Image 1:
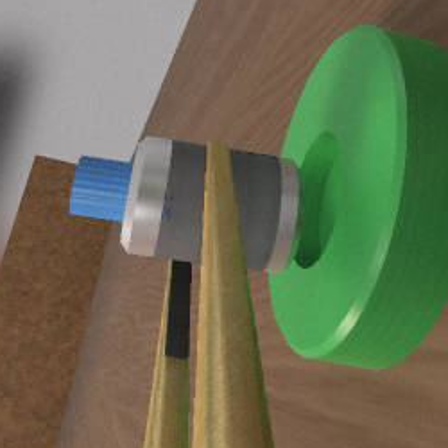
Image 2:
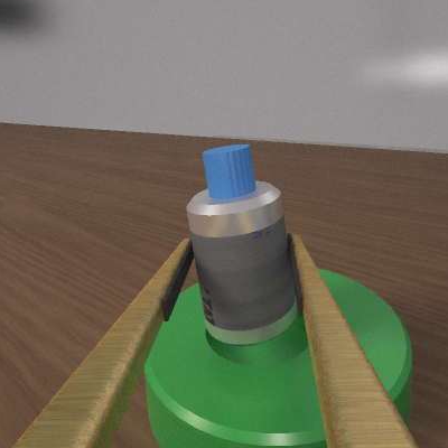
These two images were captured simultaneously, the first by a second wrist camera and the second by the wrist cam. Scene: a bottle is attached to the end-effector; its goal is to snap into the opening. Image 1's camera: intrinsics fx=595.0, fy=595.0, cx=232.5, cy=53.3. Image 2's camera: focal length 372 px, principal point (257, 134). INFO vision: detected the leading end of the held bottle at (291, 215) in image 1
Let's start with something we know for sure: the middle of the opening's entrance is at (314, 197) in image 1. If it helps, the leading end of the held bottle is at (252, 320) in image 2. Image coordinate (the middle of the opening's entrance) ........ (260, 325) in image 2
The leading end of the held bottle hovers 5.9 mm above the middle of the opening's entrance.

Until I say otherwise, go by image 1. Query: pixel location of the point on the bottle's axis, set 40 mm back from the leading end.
(120, 190)
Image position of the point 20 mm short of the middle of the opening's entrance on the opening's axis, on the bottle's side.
(235, 179)
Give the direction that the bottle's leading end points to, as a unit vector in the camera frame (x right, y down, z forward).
[0.98, 0.17, 0.10]
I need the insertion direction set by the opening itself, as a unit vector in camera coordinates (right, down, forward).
[0.95, 0.25, 0.16]
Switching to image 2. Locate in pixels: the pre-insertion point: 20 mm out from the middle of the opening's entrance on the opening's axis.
(257, 263)
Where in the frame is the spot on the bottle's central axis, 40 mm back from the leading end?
(231, 184)
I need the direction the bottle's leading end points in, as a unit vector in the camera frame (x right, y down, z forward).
[0.14, 0.98, 0.11]
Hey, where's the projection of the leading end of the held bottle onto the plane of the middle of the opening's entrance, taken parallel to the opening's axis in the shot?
(253, 339)
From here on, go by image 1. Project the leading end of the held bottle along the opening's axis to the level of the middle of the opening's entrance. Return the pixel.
(315, 221)
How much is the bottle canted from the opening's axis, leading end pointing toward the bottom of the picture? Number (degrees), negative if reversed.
-4.2
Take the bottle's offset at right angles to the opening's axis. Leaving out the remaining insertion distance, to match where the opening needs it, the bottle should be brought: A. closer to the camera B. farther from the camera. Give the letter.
B
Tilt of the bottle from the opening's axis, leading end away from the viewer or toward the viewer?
toward
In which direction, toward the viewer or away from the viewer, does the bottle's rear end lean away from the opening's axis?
away
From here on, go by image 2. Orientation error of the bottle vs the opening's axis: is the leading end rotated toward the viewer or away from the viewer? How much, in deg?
toward, 0.9 degrees
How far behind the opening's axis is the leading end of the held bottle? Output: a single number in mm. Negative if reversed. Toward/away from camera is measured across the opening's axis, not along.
-5.9
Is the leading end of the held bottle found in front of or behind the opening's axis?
in front
